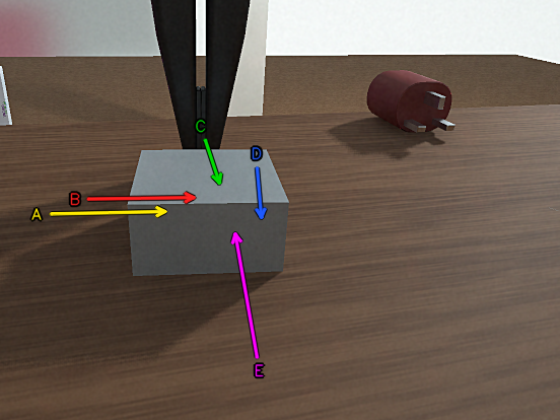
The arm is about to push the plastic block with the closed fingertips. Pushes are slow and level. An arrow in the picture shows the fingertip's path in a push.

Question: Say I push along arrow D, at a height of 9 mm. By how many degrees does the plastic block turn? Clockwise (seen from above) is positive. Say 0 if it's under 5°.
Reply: 31
